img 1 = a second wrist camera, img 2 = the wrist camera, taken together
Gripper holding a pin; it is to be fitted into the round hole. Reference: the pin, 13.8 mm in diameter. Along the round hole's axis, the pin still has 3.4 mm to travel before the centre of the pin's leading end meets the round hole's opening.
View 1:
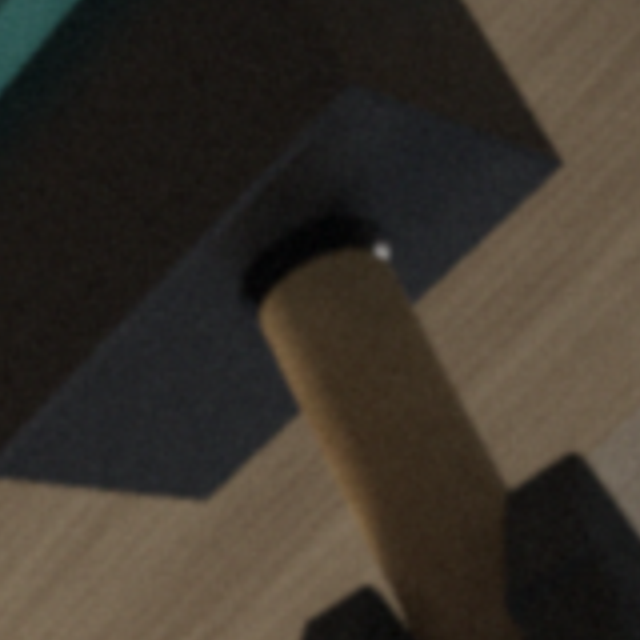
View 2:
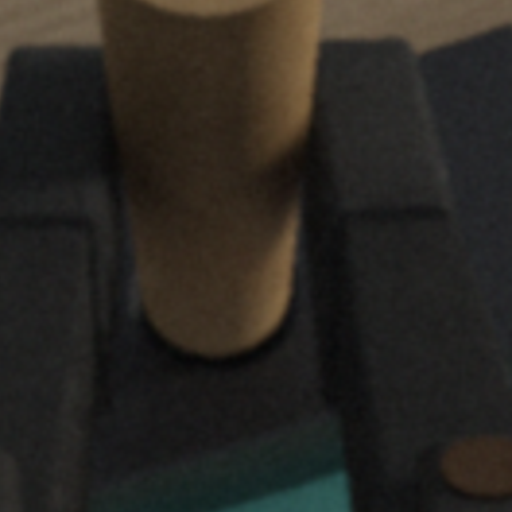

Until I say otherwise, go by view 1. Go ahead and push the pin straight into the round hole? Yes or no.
Yes. It's lined up and straight, so guide it straight in.
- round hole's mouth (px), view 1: (313, 269)
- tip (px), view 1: (326, 296)
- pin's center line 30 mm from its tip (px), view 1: (456, 552)
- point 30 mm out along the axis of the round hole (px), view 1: (441, 521)
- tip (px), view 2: (214, 284)
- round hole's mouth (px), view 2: (214, 294)
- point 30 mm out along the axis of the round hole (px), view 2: (212, 192)
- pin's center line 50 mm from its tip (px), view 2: (210, 83)
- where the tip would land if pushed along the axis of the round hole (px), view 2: (215, 294)
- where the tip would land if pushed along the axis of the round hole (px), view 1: (313, 270)
